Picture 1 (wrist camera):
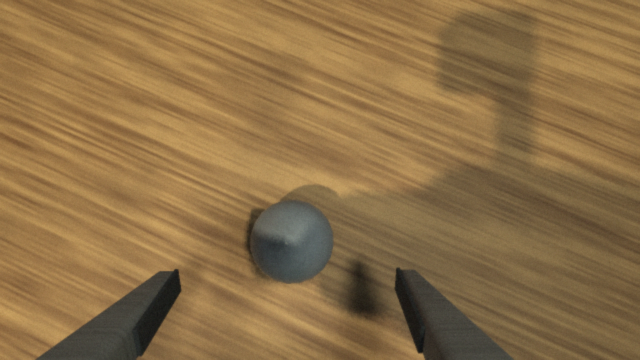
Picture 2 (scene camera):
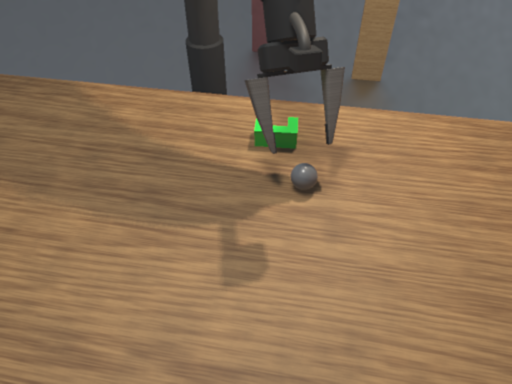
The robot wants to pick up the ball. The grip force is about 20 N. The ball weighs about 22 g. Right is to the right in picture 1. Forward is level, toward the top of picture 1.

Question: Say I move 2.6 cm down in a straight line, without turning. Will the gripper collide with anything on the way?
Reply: No
